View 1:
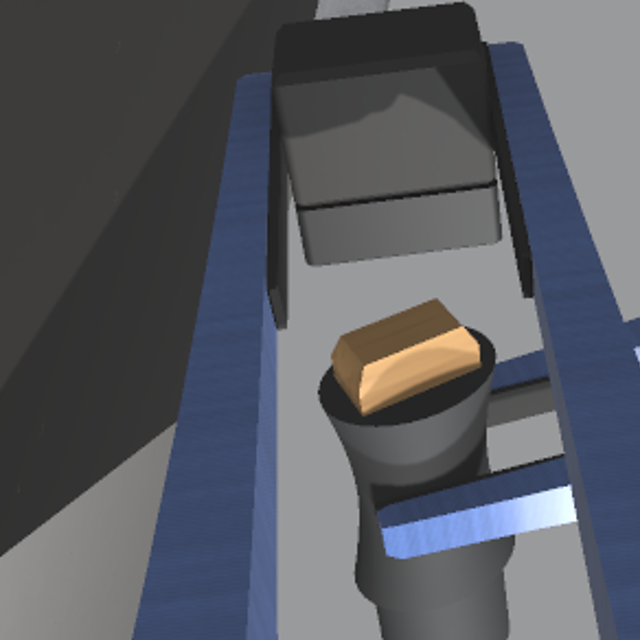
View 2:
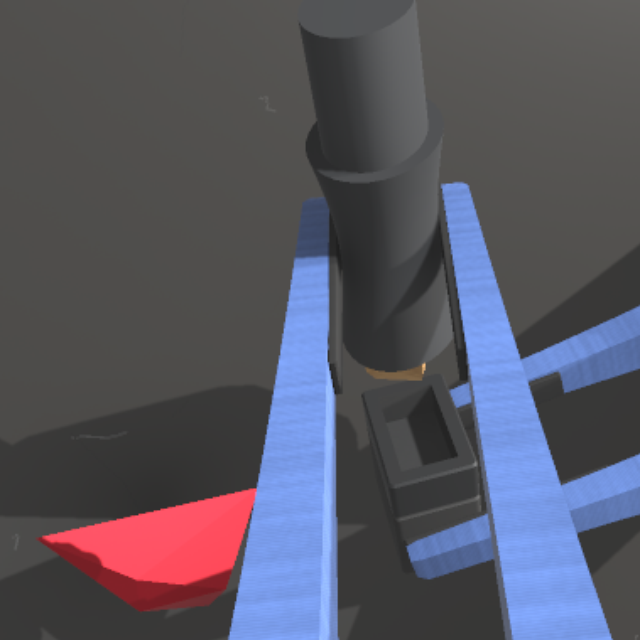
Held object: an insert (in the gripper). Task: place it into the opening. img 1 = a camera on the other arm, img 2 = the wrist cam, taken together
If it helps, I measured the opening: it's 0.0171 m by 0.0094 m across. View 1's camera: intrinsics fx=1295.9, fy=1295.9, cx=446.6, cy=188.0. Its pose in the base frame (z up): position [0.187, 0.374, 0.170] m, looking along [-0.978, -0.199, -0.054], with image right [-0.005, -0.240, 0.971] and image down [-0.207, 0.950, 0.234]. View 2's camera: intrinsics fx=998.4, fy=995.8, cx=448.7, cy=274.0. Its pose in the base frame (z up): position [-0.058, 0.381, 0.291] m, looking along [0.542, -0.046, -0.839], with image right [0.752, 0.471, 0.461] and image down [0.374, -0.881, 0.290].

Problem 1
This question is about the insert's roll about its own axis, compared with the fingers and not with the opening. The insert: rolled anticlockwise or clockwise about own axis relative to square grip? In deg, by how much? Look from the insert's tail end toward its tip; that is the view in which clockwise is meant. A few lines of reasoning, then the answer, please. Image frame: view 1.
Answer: Across its tip, its midline runs from (352, 350) to (449, 311)
Square in the fingers, that would run from (348, 343) to (453, 318)
So it's rolled about 13° clockwise
=> Clockwise, 13°
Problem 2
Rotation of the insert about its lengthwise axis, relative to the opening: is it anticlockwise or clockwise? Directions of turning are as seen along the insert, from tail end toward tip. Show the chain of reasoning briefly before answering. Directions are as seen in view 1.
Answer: Across its tip, its midline runs from (352, 350) to (449, 311)
Matched to the opening, that would run from (347, 337) to (455, 324)
So it's rolled about 23° clockwise
=> Clockwise
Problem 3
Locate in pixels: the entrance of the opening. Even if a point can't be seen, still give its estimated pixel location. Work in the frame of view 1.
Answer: (402, 222)
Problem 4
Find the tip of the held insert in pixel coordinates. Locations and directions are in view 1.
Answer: (401, 330)
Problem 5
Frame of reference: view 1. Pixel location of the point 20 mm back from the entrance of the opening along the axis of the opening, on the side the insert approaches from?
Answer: (420, 355)
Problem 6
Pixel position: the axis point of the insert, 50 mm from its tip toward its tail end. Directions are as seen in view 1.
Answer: (442, 605)
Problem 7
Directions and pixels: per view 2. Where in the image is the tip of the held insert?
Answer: (405, 349)
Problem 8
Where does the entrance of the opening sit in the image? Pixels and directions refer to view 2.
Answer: (416, 426)
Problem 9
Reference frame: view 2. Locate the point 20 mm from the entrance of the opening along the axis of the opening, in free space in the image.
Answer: (405, 337)
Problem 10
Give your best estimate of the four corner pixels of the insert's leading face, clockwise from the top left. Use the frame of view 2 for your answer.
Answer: (391, 320), (434, 321), (421, 380), (375, 378)
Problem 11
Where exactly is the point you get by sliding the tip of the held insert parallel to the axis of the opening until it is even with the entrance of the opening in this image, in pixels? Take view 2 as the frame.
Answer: (414, 417)
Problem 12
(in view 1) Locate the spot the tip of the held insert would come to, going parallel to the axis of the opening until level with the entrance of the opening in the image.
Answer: (385, 224)
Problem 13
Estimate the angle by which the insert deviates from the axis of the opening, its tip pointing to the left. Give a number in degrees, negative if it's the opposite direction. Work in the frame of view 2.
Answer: 0
